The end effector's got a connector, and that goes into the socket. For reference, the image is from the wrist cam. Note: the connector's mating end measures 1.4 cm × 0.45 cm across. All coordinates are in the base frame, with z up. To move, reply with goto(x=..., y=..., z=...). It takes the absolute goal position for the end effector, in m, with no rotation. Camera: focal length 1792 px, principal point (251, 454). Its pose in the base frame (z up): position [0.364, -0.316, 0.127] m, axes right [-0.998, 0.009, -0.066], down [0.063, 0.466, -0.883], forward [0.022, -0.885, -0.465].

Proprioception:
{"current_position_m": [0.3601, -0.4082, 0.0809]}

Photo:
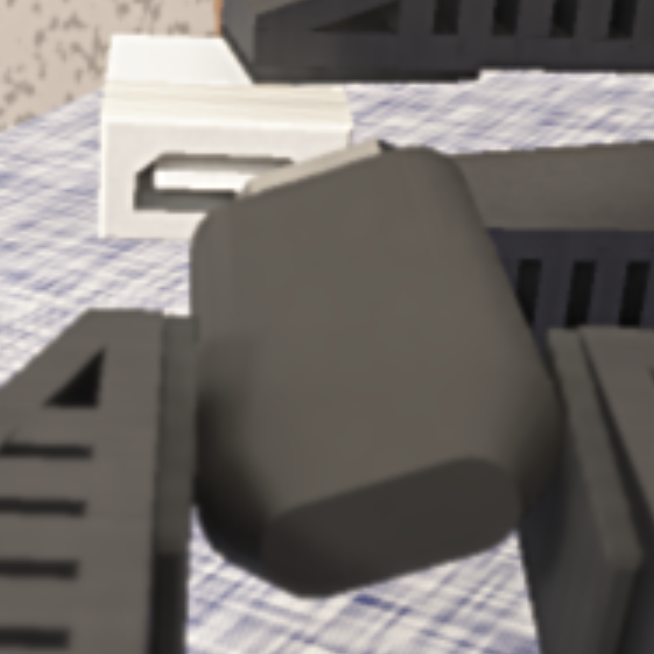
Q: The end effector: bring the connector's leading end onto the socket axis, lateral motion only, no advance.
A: goto(x=0.3673, y=-0.4082, z=0.0774)
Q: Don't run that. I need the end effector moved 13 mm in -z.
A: goto(x=0.3601, y=-0.4082, z=0.0679)
